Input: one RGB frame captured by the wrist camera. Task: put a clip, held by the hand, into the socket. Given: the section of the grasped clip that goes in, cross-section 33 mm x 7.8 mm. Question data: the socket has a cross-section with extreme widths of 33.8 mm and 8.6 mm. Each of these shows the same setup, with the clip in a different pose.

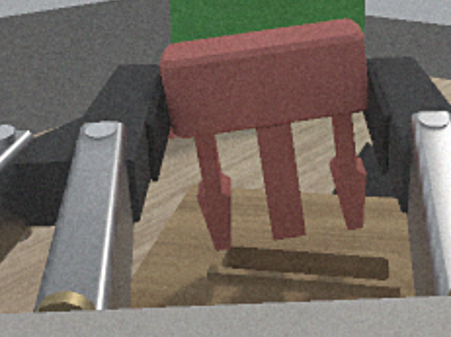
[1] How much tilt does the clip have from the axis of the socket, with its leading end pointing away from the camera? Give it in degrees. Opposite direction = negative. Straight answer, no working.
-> +9

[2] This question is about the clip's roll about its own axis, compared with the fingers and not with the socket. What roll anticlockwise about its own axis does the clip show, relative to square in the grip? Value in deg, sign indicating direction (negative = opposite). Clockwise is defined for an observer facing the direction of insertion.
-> +3

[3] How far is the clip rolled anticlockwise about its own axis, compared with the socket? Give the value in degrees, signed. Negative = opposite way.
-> +12

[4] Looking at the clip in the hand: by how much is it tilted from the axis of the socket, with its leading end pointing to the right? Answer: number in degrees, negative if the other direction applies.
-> +7

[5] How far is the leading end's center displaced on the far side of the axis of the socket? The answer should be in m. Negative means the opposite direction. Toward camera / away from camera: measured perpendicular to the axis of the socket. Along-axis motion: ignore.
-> +0.0005

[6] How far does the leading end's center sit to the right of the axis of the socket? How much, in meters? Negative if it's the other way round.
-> -0.0036

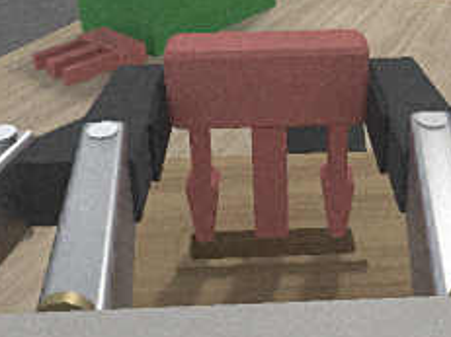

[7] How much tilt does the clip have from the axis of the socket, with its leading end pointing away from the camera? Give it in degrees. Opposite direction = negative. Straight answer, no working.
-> 0

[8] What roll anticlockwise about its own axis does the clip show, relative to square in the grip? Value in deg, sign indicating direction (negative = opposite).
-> 0

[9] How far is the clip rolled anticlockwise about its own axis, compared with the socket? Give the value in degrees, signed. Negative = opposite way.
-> 0

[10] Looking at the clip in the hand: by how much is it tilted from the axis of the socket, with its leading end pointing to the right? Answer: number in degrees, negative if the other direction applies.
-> 0

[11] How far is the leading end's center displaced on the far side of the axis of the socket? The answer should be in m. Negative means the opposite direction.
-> 0.0000

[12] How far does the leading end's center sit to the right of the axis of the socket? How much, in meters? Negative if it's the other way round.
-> 0.0000

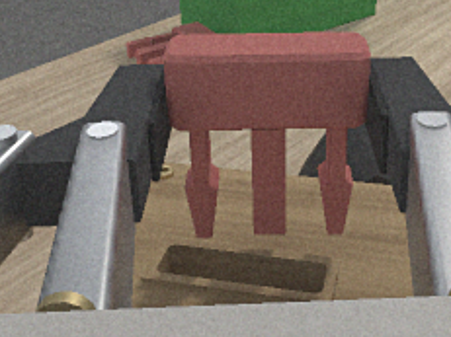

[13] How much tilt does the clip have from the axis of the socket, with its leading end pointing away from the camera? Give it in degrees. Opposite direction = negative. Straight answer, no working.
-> +3

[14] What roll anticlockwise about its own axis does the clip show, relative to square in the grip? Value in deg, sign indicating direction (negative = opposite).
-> 0

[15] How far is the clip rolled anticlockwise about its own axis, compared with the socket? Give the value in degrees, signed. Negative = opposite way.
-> +14

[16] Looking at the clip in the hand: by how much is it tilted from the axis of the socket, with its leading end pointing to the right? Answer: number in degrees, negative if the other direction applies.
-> -1

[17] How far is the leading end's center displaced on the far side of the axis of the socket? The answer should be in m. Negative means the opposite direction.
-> +0.0060

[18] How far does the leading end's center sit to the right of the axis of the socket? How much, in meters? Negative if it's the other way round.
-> +0.0060

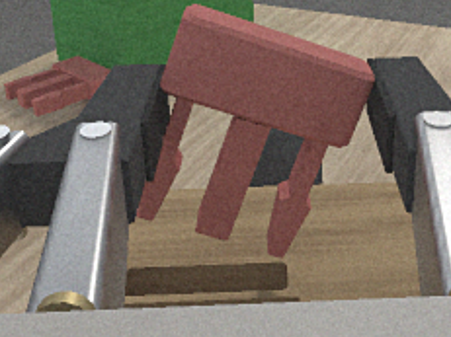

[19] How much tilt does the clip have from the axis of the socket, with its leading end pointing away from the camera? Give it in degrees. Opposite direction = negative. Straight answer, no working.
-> -2

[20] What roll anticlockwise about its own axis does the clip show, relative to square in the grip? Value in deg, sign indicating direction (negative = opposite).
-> +1

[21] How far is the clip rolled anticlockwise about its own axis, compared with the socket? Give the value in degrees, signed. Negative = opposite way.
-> 0

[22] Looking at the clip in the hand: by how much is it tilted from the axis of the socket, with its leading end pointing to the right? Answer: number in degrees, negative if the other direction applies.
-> -21

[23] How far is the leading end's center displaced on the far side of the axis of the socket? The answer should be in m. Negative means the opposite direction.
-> -0.0012

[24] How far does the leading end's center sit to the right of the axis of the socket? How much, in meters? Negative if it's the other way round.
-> +0.0019

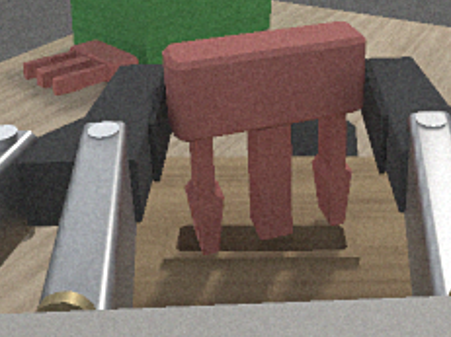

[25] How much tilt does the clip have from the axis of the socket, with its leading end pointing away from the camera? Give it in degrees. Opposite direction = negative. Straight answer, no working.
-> +3

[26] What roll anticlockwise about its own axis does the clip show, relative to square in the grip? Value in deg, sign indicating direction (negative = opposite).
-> +16

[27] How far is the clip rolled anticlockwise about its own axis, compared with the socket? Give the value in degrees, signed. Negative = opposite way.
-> +16

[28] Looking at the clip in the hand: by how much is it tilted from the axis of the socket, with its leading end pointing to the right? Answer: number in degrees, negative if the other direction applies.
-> +2

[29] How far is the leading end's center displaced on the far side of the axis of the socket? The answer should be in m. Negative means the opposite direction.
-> +0.0020

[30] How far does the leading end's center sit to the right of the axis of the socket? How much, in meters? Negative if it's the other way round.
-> +0.0018

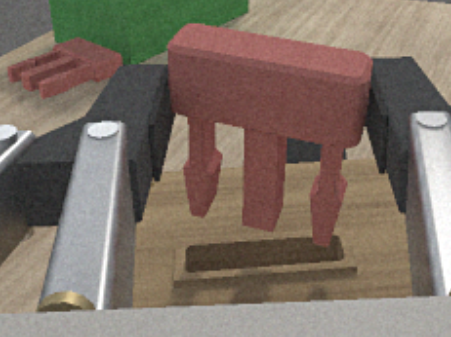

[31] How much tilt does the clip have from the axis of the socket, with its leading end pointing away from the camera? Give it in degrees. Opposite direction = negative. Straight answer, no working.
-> +8

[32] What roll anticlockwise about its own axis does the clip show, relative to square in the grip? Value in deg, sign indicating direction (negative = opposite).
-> -17

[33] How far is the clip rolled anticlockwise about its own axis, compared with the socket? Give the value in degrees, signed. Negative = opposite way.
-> -20

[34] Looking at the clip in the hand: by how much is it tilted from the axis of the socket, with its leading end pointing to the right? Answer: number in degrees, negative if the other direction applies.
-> -3

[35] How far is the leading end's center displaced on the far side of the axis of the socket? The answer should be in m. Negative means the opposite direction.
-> 0.0000

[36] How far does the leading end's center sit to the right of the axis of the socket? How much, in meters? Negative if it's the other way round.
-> -0.0001

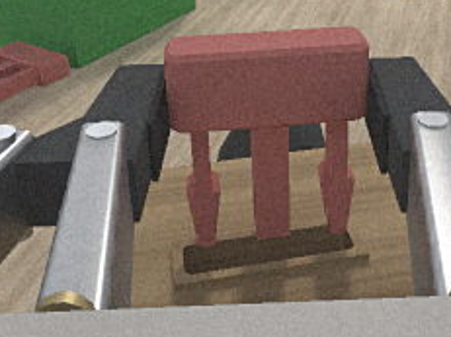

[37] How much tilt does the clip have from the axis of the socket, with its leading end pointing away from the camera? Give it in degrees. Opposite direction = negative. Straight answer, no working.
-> 0

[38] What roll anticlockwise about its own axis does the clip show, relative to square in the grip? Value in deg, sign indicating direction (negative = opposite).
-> +5

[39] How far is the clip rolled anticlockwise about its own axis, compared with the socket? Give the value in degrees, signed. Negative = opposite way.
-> -5

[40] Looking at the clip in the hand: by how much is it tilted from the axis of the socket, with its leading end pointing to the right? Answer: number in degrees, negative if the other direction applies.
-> 0

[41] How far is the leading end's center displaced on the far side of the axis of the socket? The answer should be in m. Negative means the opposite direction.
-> +0.0037

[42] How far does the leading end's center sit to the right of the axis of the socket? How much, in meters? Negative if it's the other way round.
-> +0.0008

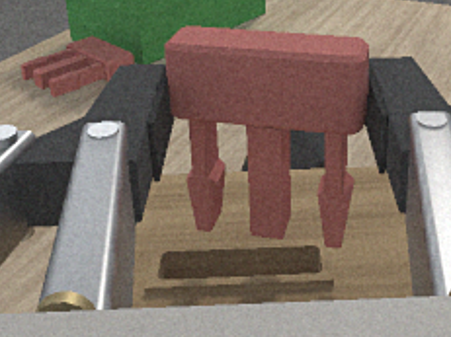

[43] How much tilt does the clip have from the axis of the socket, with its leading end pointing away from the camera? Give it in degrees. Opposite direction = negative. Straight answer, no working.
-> 0

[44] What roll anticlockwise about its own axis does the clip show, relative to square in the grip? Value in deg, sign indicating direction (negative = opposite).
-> -14

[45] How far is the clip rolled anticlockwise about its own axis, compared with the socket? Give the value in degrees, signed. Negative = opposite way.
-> -14

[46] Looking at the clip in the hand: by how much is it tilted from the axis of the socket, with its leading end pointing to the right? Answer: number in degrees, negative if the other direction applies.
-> 0

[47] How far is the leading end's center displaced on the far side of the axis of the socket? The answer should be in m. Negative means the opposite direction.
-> -0.0007

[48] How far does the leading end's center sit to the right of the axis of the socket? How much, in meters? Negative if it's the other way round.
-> +0.0066
